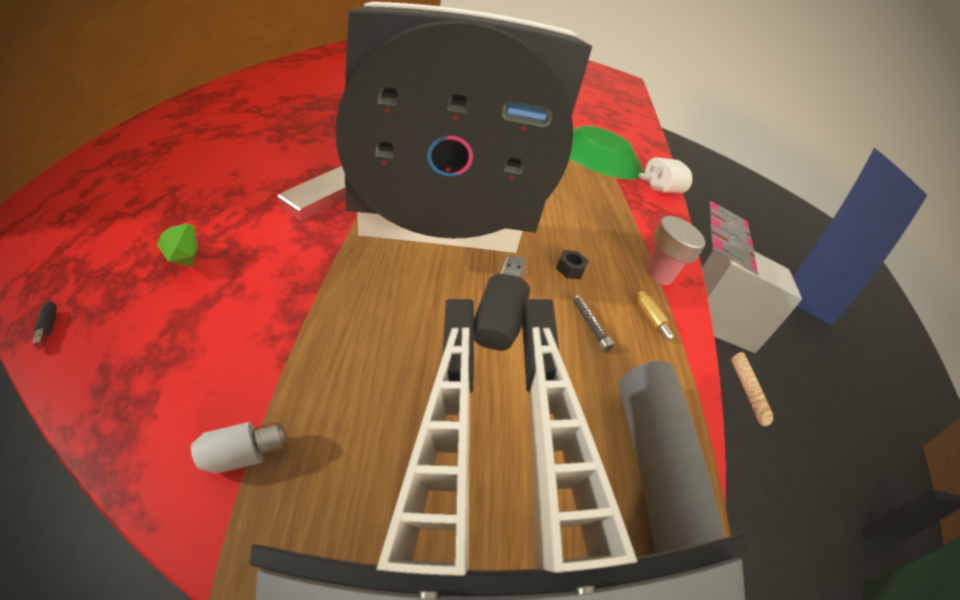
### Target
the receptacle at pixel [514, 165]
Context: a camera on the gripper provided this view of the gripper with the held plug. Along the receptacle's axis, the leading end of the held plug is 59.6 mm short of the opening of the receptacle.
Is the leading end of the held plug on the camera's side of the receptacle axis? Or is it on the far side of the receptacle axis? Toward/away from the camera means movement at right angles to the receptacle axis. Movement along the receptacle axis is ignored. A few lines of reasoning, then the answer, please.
Leading end at (516, 263), receptacle at (514, 165)
Gap along the axis ≈ 59.6 mm
Pushed straight in, it lands at (504, 182)
Its miss has a component of 15.1 px away from the camera
Scale that way ≈ 1.87 px/mm
Offset = 15.1 / 1.87 = 8.1 mm
=> far side
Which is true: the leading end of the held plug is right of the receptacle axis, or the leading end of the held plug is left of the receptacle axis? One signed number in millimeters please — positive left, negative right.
6.2
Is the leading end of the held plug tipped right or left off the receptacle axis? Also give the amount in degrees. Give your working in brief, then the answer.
Leading end at (516, 263)
30 mm back along its center line: (496, 326)
If it were straight, that would be at (525, 328)
The difference has a component of 28.1 px left
At about 3.31 px/mm, that's 28.1 / 3.31 = 8.5 mm
Its back end leans asin(8.5 / 30) = 16° that way, so its leading end points right
=> right, 16°
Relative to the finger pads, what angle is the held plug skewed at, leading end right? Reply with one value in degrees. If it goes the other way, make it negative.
15
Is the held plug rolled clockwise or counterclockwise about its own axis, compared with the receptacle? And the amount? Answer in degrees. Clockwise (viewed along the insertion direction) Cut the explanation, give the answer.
counterclockwise, 10°
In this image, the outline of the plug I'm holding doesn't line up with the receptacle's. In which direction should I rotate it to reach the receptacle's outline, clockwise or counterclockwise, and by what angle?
Clockwise, 10°.
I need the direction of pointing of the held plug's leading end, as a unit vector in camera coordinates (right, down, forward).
[0.26, -0.69, 0.67]
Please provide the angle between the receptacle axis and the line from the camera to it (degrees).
27°
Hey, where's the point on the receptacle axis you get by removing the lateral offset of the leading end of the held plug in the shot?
(531, 243)
